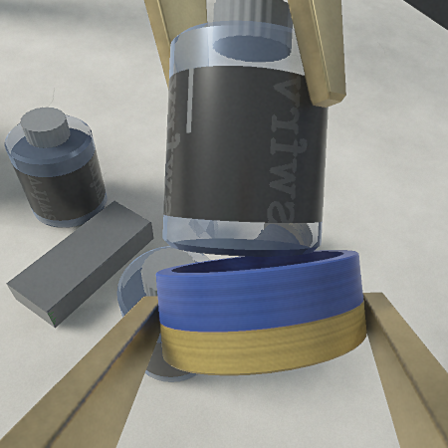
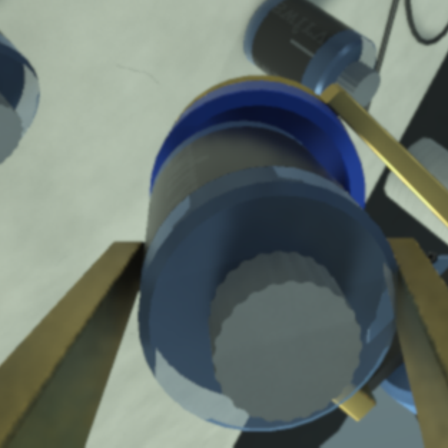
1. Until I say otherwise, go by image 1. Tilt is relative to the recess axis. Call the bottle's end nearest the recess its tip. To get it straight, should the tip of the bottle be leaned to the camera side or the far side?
Lean it 4° to the camera side.

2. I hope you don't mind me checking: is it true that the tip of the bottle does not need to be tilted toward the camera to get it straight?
No

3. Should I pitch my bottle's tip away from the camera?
No.

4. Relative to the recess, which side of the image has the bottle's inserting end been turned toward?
Left

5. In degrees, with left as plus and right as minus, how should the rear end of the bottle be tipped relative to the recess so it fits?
+8°

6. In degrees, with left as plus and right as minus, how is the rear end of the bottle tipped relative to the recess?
-8°

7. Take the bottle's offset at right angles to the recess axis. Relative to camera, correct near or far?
Near

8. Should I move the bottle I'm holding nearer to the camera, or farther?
I should move it nearer.

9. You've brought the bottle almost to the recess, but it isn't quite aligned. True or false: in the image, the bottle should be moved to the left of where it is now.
False

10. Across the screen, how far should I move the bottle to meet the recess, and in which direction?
4.4 mm to the right
